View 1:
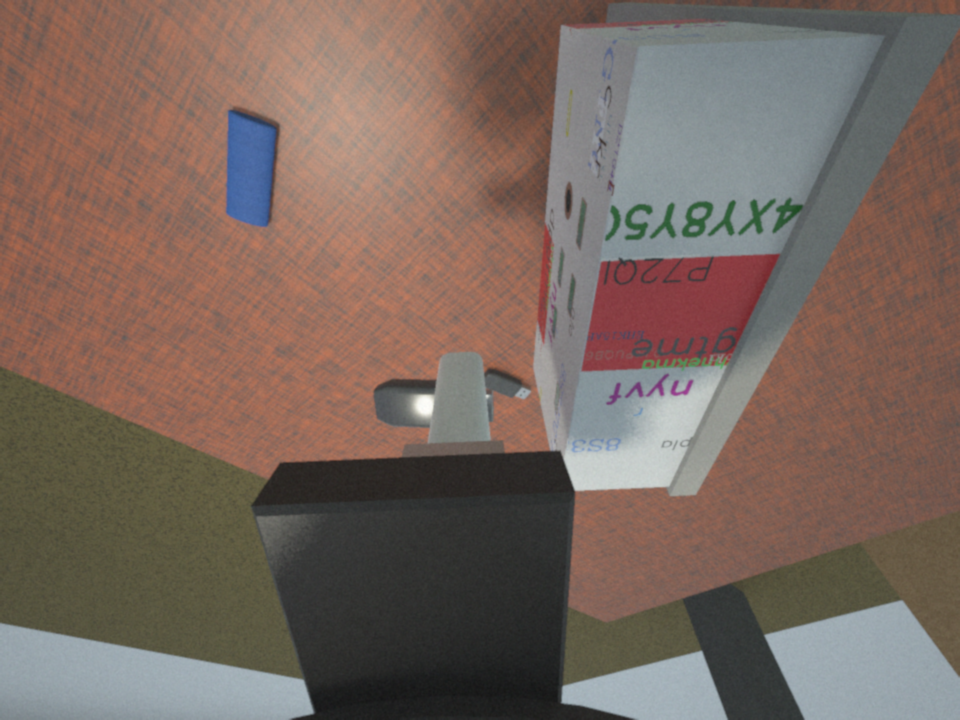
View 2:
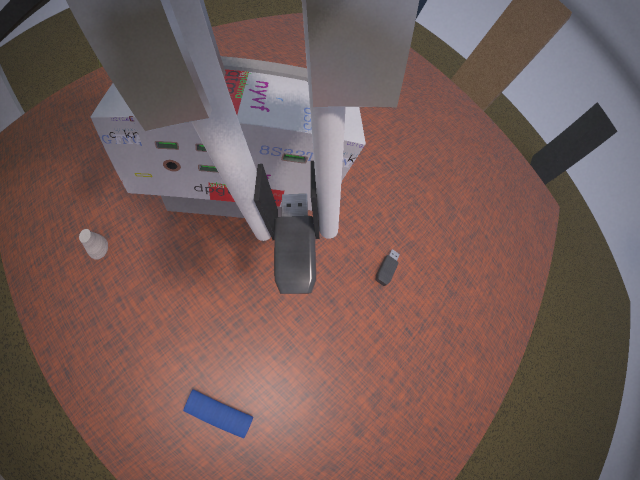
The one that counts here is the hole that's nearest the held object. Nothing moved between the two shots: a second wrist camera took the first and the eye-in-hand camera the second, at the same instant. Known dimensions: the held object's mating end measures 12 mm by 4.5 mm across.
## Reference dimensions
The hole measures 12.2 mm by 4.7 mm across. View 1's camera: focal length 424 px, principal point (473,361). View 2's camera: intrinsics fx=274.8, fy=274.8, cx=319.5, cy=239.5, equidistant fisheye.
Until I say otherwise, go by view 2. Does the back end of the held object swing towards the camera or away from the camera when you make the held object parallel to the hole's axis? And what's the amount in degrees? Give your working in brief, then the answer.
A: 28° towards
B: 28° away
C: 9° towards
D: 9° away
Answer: If it were straight, the held object would be seen about 58° from end-on
It's seen about 67° from end-on
Its back end leans 67 - 58 = 9° away from the camera, so its tip points towards the camera
Answer: C
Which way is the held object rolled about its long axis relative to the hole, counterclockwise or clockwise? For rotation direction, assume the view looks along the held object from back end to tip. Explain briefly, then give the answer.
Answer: Across its tip, its midline runs from (282,196) to (307,195)
Matched to the hole, that would run from (282,194) to (307,196)
So it's rolled about 18° counterclockwise
Answer: Counterclockwise
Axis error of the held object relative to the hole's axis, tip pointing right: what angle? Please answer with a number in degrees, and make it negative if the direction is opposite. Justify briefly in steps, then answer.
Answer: Tip at (294,195)
30 mm back along its center line: (295,257)
If it were straight, that would be at (293,254)
The difference has a component of 1.5 px right
At about 2.27 px/mm, that's 1.5 / 2.27 = 0.7 mm
Its back end leans asin(0.7 / 30) = 1° that way, so its tip points left
Answer: -1
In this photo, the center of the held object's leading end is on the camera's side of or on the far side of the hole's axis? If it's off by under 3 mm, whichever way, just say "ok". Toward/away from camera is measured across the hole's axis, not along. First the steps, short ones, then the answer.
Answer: View 2: tip at (294,195), hole at (294,158)
View 1: tip at (493,405), hole at (557,398)
Let g be the gap along the axis, d the offset away from view 2's camera, and s the offset to the right in view 2
s ≈ 0.7 mm
In view 2 it looks 17.7 mm out along the axis: 0.77 g + 0.64 d = 17.7
In view 1 it looks 24.1 mm out along the axis: 0.98 g + 0.16 d + 0.11 s = 24.1
Solving: g = 24.9 mm, d = -2.3 mm
Answer: ok
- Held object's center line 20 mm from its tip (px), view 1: (442,404)
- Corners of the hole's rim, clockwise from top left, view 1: (557,382), (559,391), (556,413), (554,404)
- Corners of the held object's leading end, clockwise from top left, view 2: (281,194), (307,193), (307,196), (283,197)
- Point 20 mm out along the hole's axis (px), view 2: (293,189)
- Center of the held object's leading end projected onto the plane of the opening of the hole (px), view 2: (296,155)
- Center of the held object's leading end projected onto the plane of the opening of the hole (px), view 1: (558,403)
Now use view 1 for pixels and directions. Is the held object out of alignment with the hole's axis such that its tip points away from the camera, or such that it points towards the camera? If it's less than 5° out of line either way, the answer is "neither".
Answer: Towards
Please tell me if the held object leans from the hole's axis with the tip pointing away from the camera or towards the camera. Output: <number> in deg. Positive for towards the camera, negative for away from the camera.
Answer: 8
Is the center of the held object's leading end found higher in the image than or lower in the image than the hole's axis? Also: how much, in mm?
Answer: 1.8 mm lower
